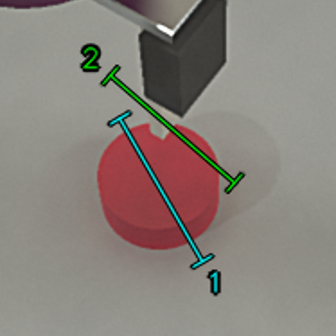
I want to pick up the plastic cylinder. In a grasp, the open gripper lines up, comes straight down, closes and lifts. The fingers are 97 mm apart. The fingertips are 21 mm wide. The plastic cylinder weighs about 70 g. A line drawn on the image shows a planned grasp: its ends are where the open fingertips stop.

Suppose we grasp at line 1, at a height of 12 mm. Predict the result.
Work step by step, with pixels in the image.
Open fingertips: (119, 118) and (202, 261)
Way in: clear.
The fingers overlap it by 13 mm from their tips.
Width at the pads: 62 mm
Once gripped, the pads press on it head-on.
Weight: about 70 g
Center of mass: (159, 185), 0 mm horizontally from the middle of where it's gripped
The pads can hold that.
Answer: It's held firmly, and lifts cleanly.
